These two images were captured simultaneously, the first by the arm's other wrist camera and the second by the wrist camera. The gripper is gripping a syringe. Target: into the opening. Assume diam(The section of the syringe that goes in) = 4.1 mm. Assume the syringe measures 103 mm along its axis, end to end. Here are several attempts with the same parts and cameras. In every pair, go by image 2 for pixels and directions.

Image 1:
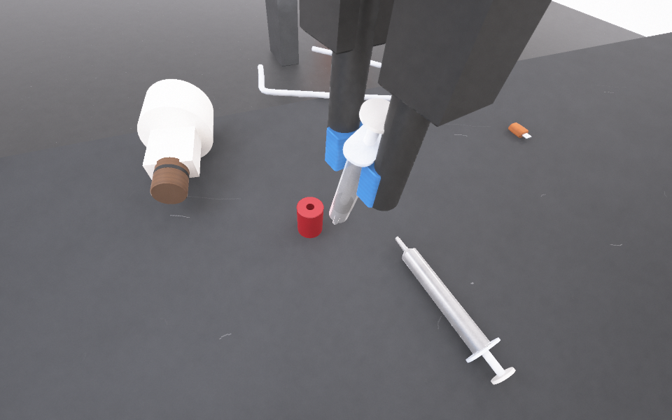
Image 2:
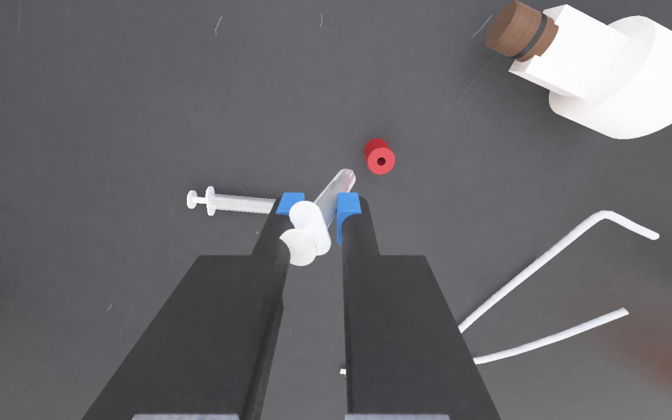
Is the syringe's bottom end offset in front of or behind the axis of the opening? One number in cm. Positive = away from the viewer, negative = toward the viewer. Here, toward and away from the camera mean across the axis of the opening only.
0.02
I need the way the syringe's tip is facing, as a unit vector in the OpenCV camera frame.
[0.24, -0.40, 0.89]

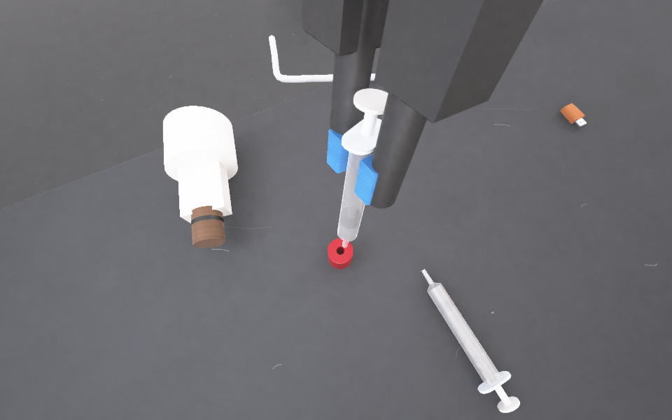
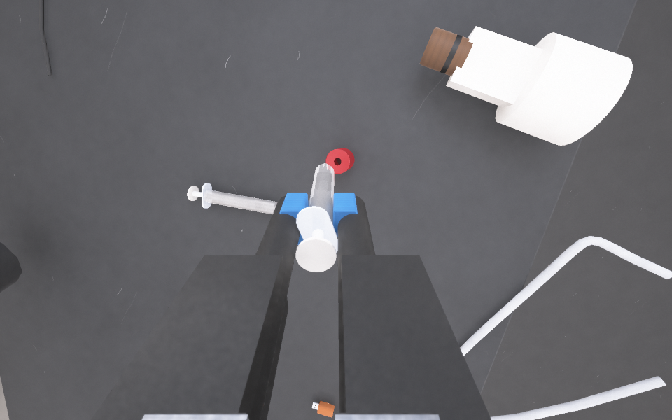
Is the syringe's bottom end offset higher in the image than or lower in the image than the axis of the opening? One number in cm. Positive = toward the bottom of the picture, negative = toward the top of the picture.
0.09
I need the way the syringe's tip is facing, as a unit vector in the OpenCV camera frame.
[0.00, -0.47, 0.88]
